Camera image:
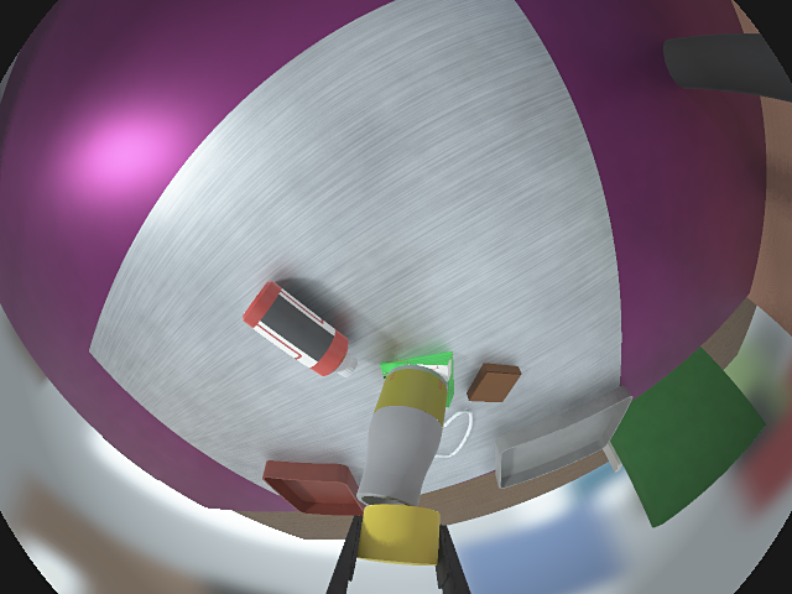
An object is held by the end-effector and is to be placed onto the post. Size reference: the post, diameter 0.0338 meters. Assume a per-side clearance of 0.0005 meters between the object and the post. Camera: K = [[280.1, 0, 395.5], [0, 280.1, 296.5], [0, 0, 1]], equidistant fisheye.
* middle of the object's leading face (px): (402,513)
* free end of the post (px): (385,505)
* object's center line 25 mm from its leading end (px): (396,558)
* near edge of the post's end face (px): (387,497)
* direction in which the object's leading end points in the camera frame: [0.10, -0.55, 0.83]
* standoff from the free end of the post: 5 mm

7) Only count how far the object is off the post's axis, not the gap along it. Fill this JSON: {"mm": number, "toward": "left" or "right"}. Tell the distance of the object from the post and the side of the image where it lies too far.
{"mm": 9, "toward": "right"}

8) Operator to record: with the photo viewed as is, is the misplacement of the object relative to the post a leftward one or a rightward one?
Rightward

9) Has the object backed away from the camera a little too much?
No

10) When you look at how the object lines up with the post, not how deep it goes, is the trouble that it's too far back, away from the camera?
No

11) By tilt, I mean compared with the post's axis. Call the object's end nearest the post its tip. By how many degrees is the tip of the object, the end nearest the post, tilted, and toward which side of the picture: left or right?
7° to the left

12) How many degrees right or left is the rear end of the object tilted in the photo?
7° right.
